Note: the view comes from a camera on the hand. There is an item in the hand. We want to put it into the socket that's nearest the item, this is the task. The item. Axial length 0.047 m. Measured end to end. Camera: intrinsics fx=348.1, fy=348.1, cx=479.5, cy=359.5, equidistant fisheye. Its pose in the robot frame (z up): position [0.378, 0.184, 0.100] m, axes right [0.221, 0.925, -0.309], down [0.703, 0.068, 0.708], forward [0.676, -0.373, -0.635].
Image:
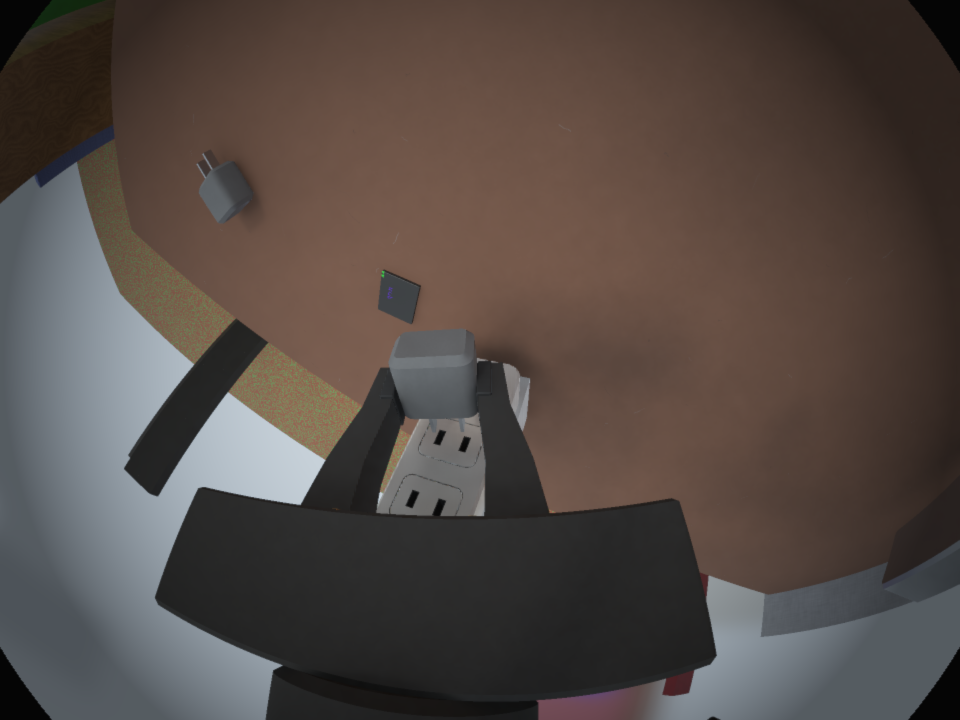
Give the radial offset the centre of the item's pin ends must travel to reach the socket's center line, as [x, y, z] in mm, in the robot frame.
[0.0, 0.0, 0.0]
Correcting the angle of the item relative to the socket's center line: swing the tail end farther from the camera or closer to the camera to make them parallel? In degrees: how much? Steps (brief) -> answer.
Tip at [448, 427]
30 mm back along its center line: [438, 378]
If it were straight, that would be at [438, 385]
The difference has a component of 7.9 px farther from the camera
At about 1.99 px/mm, that's 7.9 / 1.99 = 4.0 mm
Its tail end leans asin(4.0 / 30) = 8° that way, so its tip points closer to the camera
Answer: 8 degrees closer
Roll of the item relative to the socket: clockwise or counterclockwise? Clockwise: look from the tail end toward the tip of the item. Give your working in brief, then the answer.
Across its tip, its midline runs from [433, 427] to [464, 427]
Matched to the socket, that would run from [434, 424] to [463, 430]
So it's rolled about 17° counterclockwise
Answer: counterclockwise
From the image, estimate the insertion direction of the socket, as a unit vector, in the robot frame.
[0.98, -0.17, 0.00]
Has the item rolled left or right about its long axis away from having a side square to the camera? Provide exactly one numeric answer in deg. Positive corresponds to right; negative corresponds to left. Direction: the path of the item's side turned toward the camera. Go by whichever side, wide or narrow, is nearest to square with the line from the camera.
-14
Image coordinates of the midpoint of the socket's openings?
[452, 440]
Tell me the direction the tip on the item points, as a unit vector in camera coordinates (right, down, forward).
[0.08, 0.77, 0.63]
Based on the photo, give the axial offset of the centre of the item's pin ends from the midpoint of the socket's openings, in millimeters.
12.1
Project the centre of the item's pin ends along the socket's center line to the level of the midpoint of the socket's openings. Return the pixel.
[452, 440]
